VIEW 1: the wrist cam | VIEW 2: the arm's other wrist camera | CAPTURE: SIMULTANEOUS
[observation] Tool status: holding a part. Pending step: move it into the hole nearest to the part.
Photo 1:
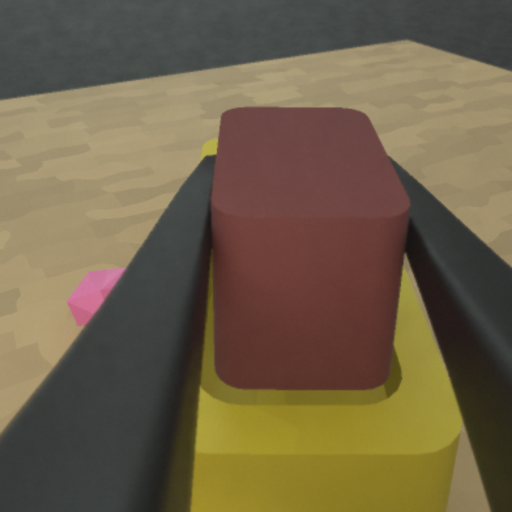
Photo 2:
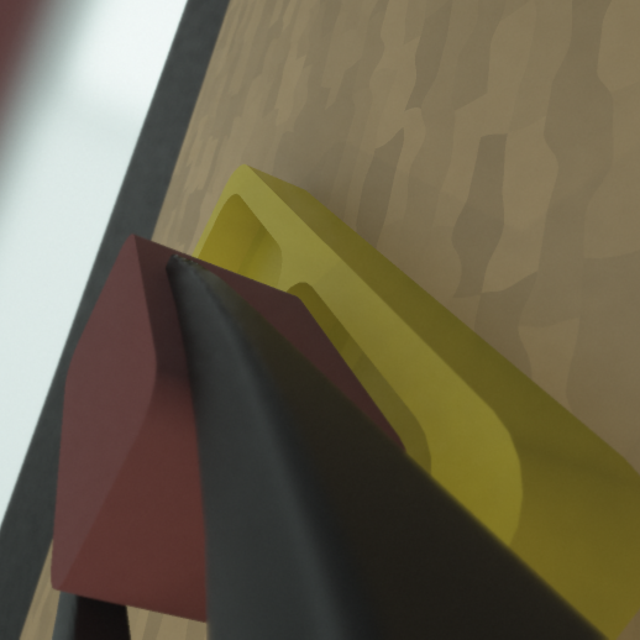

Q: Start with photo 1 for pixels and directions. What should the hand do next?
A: It's lined up and straight, so guide it straight in.
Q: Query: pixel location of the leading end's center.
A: [295, 300]
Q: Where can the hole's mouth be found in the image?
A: [291, 303]
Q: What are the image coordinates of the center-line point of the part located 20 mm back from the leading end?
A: [298, 227]
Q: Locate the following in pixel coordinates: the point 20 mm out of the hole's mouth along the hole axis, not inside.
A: [294, 231]
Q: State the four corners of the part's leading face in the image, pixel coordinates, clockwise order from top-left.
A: [223, 237], [352, 238], [396, 390], [212, 389]
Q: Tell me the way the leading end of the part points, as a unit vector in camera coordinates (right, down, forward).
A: [-0.01, 0.92, 0.39]
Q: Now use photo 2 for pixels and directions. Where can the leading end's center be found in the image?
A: [294, 436]
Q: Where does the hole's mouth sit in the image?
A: [299, 435]
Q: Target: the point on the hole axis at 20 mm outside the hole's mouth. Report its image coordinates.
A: [205, 405]
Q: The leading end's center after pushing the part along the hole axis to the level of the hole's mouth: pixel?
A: [304, 439]
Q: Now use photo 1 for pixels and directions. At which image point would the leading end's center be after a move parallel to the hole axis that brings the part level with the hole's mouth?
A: [294, 308]
